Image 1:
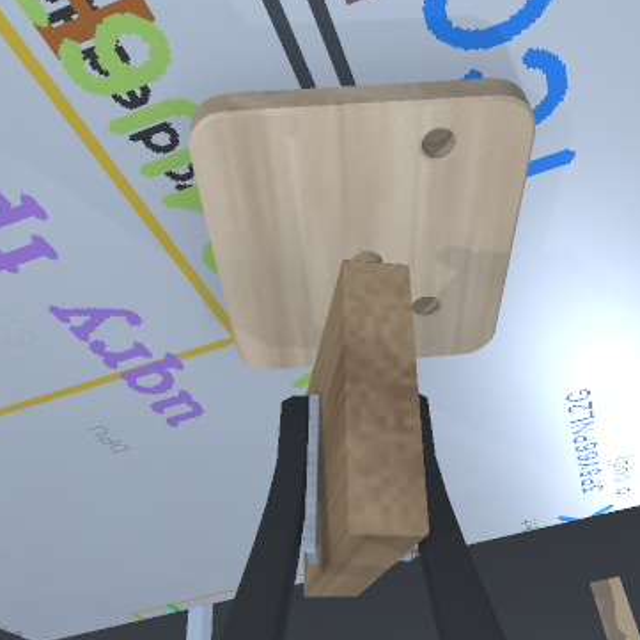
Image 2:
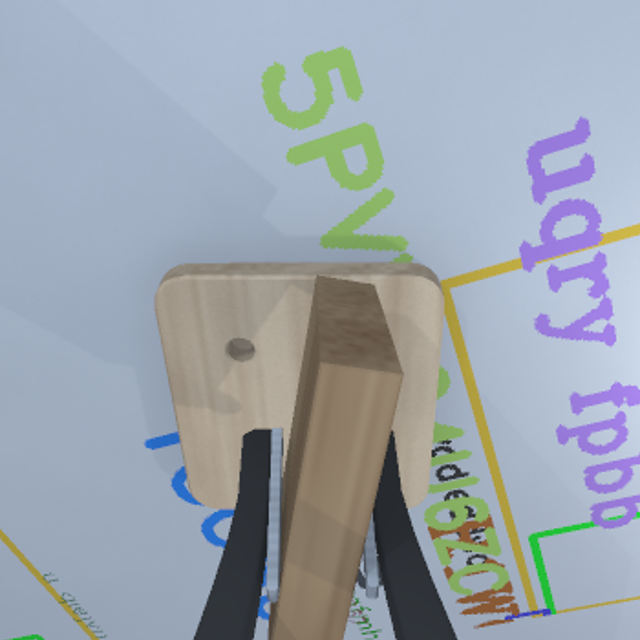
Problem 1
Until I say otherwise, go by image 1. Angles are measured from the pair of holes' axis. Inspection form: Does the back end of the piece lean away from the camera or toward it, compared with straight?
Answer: The back end leans 12° away from the camera.

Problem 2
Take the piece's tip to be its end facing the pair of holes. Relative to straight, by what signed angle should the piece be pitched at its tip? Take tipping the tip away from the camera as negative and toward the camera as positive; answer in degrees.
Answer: -12°

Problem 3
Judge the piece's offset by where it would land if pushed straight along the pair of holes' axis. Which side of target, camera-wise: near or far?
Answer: Far.

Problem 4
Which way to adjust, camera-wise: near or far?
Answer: Near.

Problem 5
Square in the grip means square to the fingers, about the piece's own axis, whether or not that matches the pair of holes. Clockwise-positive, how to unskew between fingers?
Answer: -11°

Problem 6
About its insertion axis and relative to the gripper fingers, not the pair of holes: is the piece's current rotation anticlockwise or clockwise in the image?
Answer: clockwise

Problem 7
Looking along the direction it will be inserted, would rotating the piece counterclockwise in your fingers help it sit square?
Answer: Yes

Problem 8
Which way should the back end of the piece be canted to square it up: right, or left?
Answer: It should be canted right.

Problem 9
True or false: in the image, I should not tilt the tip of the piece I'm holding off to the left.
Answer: False

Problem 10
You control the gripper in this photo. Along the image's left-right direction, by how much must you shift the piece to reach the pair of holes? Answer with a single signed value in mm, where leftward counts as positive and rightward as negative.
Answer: -22.2 mm

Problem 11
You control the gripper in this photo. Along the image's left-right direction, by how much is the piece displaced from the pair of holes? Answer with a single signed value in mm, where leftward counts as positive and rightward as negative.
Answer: +22.2 mm

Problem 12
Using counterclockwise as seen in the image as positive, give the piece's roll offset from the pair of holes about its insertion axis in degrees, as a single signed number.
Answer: -11

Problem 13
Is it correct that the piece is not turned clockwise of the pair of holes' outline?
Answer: No

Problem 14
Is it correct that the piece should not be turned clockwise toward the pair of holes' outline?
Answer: Yes
